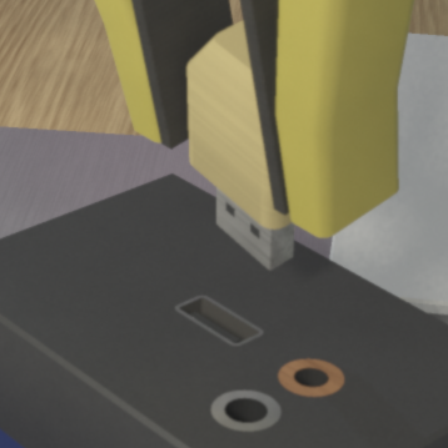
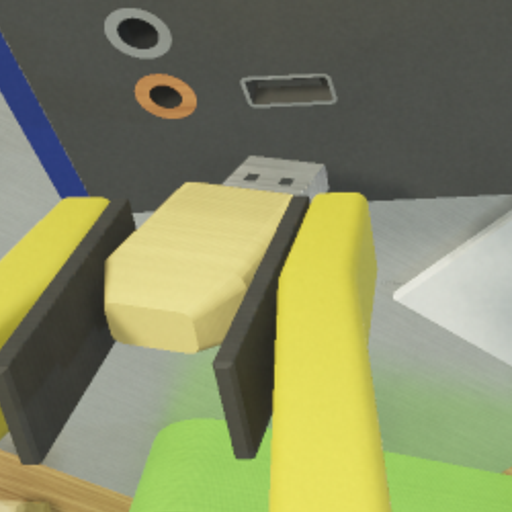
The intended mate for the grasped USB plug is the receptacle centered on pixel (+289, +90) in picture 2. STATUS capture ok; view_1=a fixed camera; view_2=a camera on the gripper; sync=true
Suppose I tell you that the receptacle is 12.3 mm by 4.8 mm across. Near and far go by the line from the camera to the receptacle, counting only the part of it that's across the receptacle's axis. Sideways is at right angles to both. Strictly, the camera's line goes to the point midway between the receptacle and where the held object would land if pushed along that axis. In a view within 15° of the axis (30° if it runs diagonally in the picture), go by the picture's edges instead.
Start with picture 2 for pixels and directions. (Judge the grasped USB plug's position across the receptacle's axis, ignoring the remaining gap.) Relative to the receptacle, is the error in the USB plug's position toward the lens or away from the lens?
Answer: Away from the lens
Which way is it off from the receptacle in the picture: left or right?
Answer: Right
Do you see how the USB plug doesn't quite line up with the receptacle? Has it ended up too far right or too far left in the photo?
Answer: It's ended up too far right.
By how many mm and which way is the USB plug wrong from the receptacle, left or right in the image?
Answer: 3.6 mm right
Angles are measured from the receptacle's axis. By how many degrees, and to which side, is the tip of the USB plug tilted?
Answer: 16° to the right
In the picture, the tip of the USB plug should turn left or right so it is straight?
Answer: left
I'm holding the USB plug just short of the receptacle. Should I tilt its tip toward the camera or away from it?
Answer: Toward the camera.
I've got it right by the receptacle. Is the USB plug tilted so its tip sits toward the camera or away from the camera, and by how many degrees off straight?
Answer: Tip away from the camera, 7°
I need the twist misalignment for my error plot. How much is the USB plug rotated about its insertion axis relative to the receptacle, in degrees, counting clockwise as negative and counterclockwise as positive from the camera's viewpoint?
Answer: -2°
